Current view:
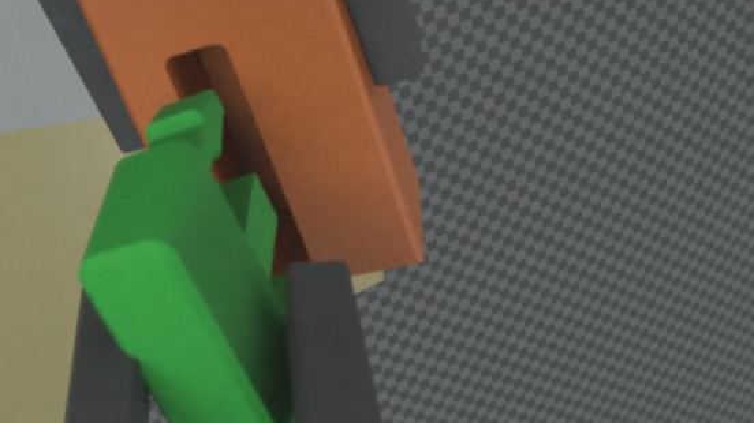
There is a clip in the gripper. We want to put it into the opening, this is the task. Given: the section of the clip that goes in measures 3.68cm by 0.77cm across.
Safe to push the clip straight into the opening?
Not yet. Turn the clip 4 degrees clockwise, as seen from its tail end. Then push it straight in.

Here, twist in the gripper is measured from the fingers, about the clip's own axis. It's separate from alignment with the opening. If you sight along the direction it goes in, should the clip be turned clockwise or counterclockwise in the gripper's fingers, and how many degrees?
Clockwise, 23 degrees

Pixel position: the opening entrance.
[241, 168]

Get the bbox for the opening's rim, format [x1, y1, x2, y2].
[161, 41, 314, 280]

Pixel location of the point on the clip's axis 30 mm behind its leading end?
[212, 356]

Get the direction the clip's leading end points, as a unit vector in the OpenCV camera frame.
[0.16, -0.53, 0.83]

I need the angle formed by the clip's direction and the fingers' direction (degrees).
8 degrees

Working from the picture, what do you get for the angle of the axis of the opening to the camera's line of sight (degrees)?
33 degrees

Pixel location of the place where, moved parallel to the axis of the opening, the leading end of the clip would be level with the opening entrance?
[244, 168]
